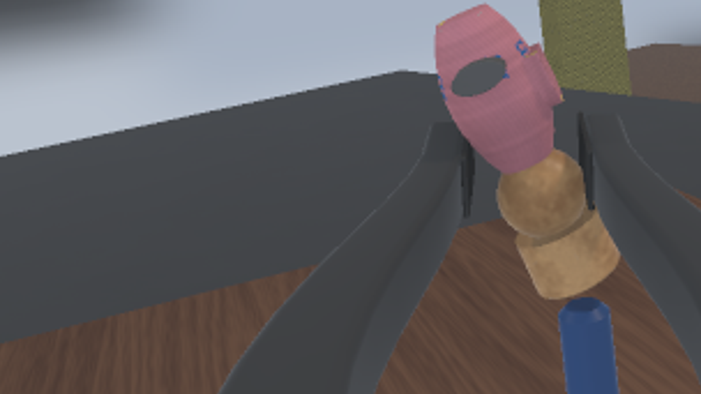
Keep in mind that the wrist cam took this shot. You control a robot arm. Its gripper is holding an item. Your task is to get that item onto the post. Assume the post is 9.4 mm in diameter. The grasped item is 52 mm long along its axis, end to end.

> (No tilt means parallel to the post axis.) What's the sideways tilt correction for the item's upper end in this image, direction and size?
Right, 17°

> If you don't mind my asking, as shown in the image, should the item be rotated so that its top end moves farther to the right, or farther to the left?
Its top end should move 17° farther to the right.

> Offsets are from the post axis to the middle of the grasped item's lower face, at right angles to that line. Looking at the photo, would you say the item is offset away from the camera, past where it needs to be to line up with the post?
Yes

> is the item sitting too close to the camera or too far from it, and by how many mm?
too far from the camera, 2 mm

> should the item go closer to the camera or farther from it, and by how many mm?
closer to the camera, 2 mm

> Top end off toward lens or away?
toward

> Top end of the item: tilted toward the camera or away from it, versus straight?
Toward

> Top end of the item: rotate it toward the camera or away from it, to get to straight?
Away
